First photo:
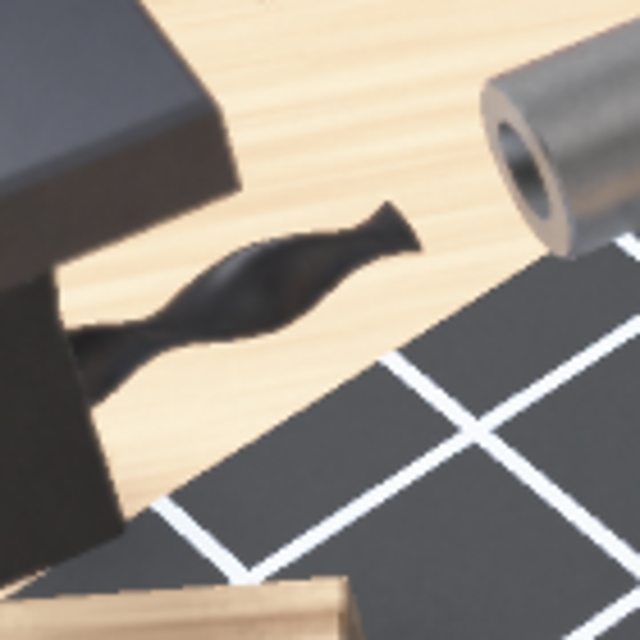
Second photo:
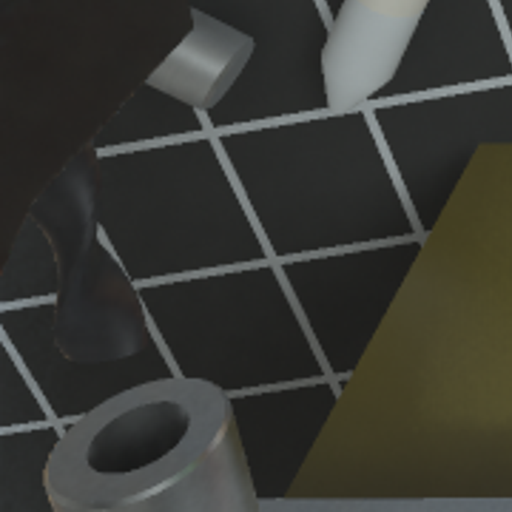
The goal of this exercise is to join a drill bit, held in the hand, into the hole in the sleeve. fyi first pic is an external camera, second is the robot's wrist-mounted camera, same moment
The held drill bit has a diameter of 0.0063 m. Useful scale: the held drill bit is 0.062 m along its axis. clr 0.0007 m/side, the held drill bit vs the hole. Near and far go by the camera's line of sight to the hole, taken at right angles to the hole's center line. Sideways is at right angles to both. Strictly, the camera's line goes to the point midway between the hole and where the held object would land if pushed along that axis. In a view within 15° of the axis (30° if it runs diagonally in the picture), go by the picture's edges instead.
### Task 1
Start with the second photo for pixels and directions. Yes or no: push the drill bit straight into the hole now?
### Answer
Yes. It's lined up and straight, so guide it straight in.
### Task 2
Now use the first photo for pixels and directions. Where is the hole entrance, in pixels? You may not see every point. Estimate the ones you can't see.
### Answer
[524, 171]
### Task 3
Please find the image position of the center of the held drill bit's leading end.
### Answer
[404, 226]
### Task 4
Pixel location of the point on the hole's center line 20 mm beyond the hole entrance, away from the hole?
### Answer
[270, 280]
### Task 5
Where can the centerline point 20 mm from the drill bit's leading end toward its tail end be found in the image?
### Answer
[143, 340]
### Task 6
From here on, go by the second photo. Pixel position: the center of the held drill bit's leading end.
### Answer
[107, 349]
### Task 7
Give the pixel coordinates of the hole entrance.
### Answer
[139, 436]
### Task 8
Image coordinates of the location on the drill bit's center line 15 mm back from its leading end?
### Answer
[60, 202]
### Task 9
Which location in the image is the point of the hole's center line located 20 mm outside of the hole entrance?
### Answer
[80, 251]
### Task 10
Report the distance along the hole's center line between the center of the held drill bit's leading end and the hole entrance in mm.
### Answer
9.8 mm
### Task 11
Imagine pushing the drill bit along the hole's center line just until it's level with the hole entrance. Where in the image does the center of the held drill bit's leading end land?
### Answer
[135, 436]
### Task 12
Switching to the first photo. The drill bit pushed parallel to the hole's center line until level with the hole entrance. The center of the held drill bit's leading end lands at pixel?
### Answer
[526, 174]
